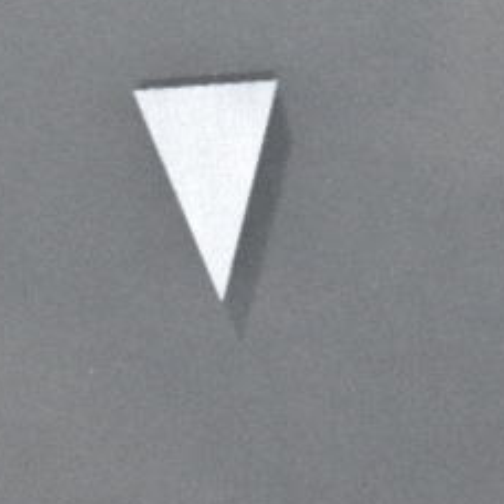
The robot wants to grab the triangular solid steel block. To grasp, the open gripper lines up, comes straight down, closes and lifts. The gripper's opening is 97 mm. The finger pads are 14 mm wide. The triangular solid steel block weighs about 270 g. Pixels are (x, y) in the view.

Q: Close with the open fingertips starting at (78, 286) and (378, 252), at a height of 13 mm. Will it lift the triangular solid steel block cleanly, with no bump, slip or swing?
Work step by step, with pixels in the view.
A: Way in: clear.
The fingers overlap it by 11 mm from their tips.
Width at the pads: 6 mm
Once gripped, the pads press on it about 20° from head-on.
Weight: about 270 g
Center of mass: (211, 150), 38 mm horizontally from the middle of where it's gripped
The pads can hold that.
Answer: Yes.
